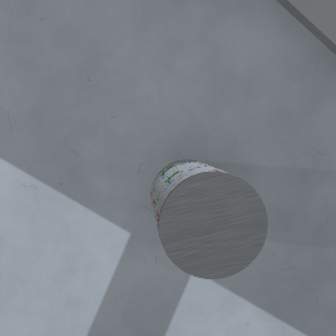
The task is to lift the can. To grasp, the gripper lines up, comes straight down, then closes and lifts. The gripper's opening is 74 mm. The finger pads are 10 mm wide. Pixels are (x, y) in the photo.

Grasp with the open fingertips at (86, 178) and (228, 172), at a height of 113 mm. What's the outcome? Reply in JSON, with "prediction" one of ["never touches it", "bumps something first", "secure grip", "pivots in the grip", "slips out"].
{"prediction": "bumps something first"}
